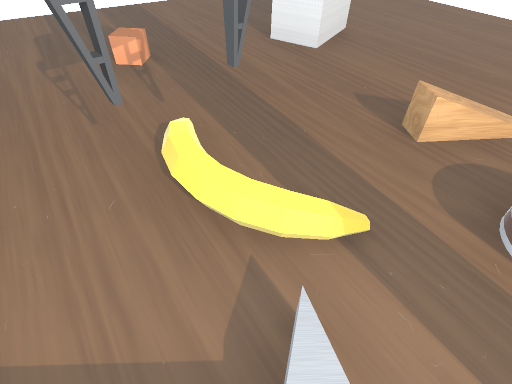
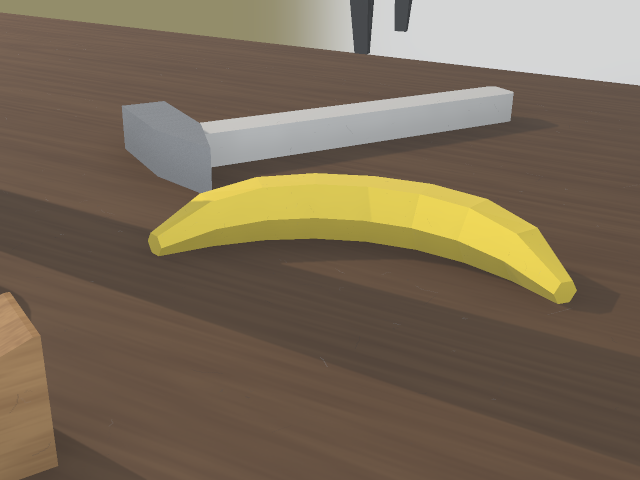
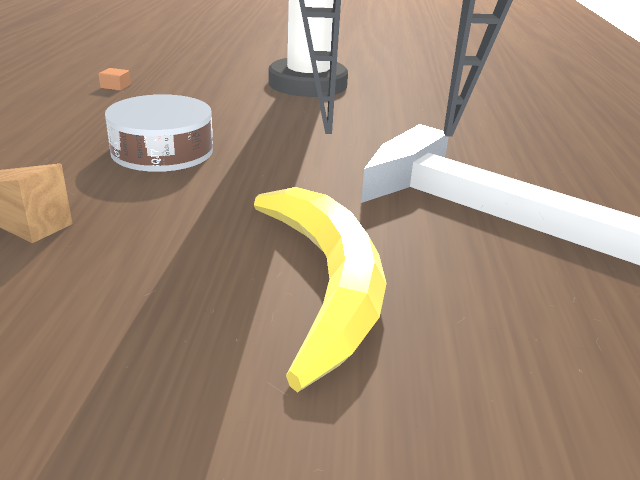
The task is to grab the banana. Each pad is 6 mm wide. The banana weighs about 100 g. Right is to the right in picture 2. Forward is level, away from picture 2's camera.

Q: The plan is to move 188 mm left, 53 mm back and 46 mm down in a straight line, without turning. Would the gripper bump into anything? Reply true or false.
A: false
